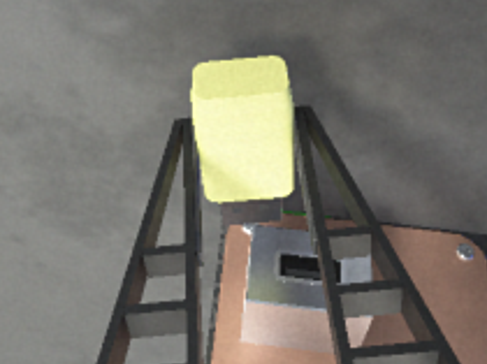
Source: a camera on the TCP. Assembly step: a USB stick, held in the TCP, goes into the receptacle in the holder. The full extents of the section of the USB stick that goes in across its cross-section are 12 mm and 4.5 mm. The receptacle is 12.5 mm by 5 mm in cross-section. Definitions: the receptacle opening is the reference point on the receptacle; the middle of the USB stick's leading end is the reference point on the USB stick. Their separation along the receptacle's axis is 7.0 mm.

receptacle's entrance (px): (310, 268)
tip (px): (251, 214)
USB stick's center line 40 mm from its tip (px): (240, 86)
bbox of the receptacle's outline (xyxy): [278, 253, 341, 283]
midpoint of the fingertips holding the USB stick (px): (243, 119)
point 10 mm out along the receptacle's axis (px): (316, 243)
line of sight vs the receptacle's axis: 28.1°
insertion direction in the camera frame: [-0.02, 0.67, 0.74]
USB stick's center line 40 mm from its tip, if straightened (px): (266, 87)
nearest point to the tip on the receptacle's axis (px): (314, 251)
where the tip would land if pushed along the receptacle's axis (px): (249, 231)
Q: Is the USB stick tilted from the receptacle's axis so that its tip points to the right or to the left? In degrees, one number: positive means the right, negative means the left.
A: 6.0
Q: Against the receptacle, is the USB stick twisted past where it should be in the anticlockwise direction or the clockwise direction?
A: anticlockwise
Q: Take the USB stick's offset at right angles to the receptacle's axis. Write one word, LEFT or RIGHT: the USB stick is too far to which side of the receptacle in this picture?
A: LEFT
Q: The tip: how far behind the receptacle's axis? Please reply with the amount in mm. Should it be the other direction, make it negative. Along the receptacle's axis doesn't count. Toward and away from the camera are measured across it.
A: 5.2
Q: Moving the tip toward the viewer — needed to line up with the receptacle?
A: yes
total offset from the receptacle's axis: 14.6 mm
